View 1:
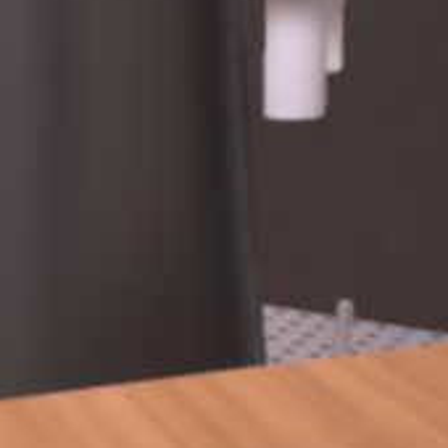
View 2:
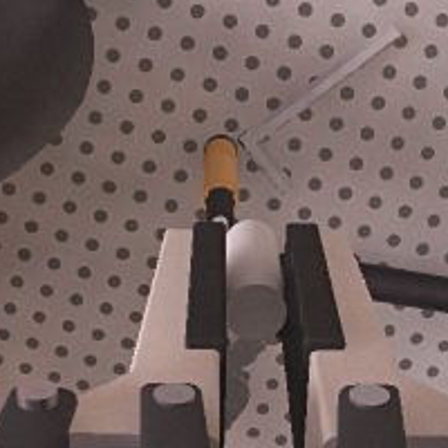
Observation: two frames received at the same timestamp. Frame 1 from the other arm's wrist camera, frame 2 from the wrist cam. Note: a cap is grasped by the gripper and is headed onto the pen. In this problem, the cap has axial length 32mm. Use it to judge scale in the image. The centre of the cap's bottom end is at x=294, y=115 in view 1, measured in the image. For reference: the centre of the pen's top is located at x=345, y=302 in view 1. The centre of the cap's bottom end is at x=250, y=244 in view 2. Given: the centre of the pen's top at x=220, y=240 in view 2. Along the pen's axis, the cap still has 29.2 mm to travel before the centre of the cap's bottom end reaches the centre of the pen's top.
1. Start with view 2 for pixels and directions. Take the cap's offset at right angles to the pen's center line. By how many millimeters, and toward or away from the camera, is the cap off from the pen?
10.4 mm toward the camera.
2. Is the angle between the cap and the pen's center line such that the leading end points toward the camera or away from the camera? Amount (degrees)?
away, 1.7 degrees
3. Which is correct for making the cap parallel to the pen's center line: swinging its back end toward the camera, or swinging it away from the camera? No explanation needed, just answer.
away
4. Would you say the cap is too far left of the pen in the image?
No
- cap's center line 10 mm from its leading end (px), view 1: x=296, y=50
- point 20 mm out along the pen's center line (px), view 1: x=354, y=182
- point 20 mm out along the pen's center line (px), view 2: x=220, y=277
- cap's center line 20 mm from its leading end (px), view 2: x=253, y=284
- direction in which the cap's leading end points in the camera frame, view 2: [0.04, -0.29, 0.96]
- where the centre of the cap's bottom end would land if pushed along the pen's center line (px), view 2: x=246, y=193
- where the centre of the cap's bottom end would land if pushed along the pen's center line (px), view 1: x=284, y=289
